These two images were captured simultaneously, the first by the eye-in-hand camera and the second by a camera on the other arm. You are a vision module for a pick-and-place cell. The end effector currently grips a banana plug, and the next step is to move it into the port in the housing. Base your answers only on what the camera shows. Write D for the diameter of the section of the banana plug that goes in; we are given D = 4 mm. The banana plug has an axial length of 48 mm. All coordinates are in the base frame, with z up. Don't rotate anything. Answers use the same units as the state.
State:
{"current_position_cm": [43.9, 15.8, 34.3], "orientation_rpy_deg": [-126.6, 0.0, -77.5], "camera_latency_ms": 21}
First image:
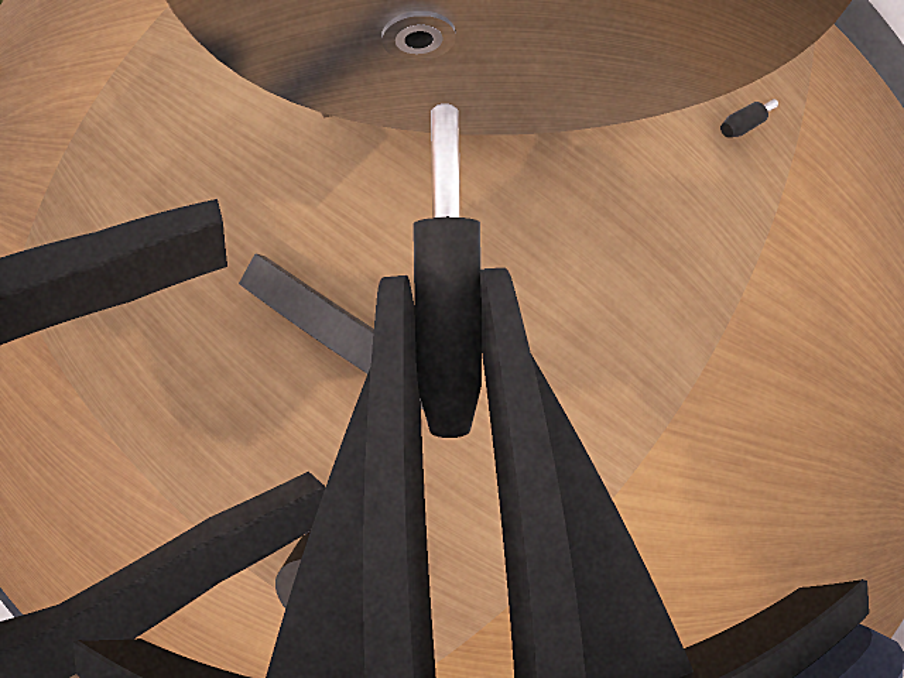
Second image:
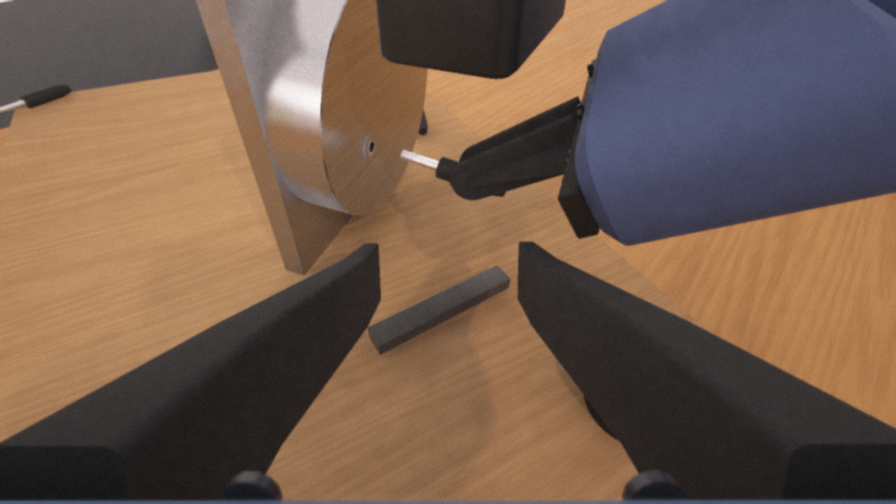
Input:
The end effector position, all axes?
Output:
[43.9, 15.8, 34.3]

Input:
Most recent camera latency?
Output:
21 ms

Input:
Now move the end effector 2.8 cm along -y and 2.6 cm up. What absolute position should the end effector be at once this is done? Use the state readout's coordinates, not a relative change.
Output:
[43.9, 13.0, 36.9]
